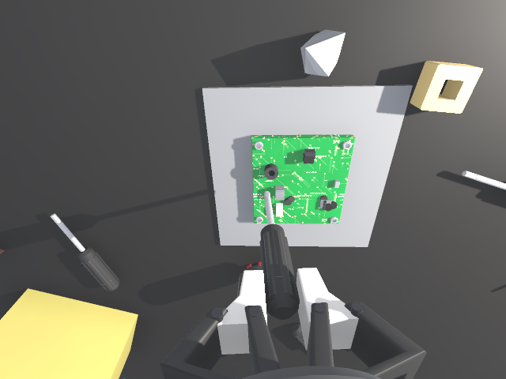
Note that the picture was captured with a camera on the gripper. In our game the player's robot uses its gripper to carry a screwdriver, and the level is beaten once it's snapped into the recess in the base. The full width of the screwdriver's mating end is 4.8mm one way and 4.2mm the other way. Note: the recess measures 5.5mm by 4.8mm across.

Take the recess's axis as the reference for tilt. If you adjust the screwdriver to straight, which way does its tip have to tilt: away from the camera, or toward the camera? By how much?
Toward the camera, 2 degrees
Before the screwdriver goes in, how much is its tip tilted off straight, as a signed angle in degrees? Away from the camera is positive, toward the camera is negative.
+2°
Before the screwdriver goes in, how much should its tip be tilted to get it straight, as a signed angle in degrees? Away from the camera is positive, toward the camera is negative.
-2°
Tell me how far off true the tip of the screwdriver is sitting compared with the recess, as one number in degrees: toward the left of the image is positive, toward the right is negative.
4°
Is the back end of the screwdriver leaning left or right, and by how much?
Right, 4°
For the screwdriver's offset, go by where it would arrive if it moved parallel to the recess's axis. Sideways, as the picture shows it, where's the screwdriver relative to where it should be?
Too far left
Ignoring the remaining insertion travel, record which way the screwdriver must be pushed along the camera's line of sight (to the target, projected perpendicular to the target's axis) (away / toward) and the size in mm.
Toward, 12.9 mm
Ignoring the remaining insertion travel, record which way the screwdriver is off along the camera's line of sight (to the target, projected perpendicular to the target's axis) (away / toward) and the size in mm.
Away, 12.9 mm
